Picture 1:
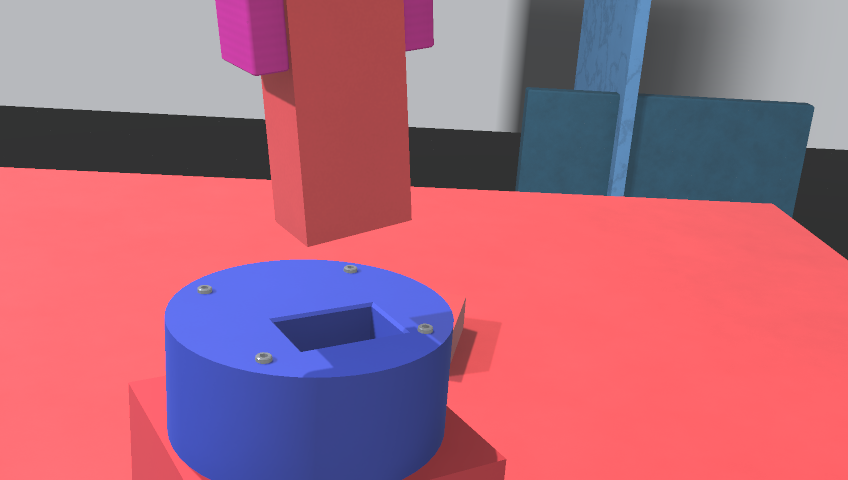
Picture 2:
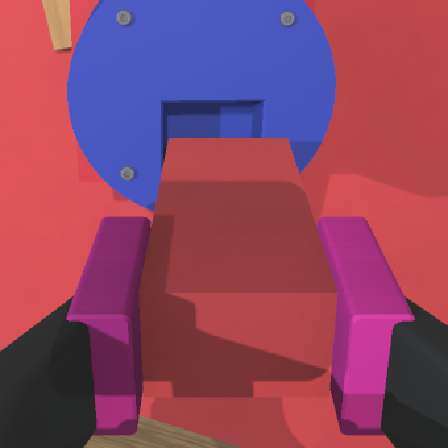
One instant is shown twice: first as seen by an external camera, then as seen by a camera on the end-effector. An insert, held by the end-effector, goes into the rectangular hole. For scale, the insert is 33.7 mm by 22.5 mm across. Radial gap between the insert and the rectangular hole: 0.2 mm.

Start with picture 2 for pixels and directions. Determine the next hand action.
Swing the insert's rear end 7° right, pivoting on its leading end. Then slide it straight in.
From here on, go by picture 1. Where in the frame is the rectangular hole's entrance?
(339, 325)
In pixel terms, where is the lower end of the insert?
(343, 220)
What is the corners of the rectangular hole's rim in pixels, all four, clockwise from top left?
(273, 319), (371, 303), (405, 331), (302, 350)
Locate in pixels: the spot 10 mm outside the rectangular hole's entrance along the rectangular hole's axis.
(340, 295)
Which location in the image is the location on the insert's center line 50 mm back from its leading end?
(331, 52)
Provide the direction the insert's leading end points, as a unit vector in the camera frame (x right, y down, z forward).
[0.03, 0.91, 0.41]
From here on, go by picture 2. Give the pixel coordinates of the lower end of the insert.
(227, 174)
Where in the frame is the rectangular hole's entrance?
(213, 134)
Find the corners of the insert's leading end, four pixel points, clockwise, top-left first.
(168, 138), (287, 138), (284, 209), (170, 209)
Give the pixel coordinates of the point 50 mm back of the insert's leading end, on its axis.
(233, 274)
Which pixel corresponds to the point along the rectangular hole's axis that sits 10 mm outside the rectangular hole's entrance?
(217, 145)
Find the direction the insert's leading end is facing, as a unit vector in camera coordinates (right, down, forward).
[0.00, -0.34, 0.94]
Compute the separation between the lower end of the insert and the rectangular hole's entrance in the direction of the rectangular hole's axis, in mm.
33.9 mm
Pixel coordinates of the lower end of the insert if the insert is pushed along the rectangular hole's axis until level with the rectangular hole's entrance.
(213, 135)
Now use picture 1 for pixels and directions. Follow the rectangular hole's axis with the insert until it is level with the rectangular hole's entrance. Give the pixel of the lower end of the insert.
(339, 325)
